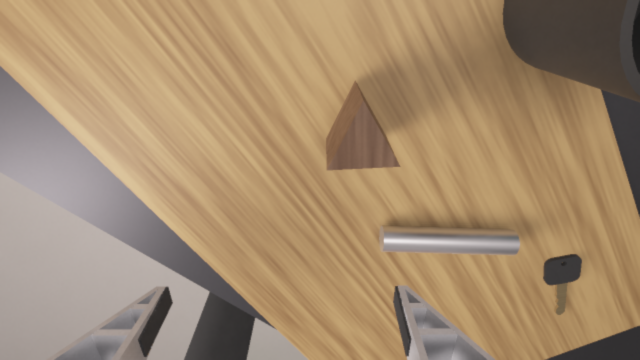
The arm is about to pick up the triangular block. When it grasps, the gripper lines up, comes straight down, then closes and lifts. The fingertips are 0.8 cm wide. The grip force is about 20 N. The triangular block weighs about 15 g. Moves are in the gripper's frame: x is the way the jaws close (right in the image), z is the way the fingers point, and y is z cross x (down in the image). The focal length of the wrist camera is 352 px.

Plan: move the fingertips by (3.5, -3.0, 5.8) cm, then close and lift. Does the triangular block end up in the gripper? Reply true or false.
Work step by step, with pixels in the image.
Open fingertips: (282, 149) and (453, 148)
Their height above the table: 4.8 cm
Way in: clear.
Between the pads: nothing. They close 0.5 cm short of it.
Answer: false

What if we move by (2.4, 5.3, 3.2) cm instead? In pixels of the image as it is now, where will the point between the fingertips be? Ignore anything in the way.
(343, 324)

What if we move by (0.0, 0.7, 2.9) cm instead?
(289, 255)

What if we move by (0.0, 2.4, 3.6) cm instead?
(292, 273)

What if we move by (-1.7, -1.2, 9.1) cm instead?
(267, 156)

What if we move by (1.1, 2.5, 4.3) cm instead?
(316, 265)

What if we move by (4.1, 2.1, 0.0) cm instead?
(395, 336)

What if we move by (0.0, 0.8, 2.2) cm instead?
(288, 269)

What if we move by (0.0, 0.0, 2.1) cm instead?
(287, 255)
